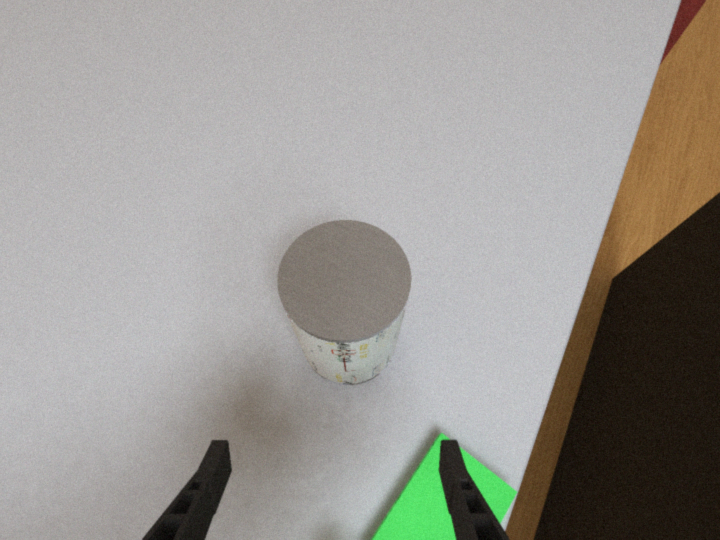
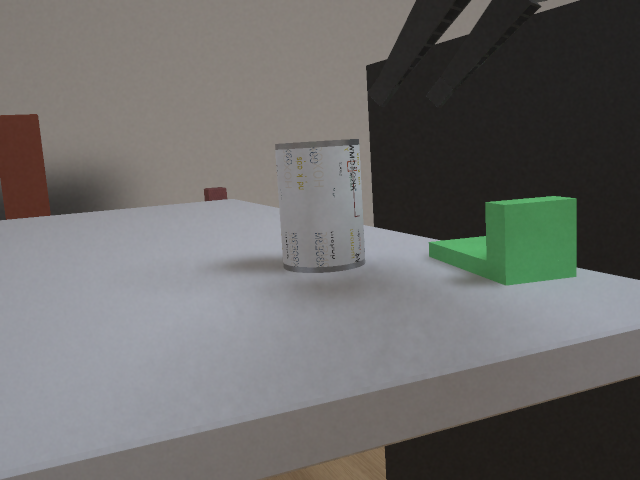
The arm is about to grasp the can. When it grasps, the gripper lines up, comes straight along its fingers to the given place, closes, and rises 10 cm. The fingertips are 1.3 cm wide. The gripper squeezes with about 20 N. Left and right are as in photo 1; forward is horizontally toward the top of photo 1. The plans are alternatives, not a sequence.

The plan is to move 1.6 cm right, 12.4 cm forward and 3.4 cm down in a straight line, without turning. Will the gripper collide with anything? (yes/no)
yes

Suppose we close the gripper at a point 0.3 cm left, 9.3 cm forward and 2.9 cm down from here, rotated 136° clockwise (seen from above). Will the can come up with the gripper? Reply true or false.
true
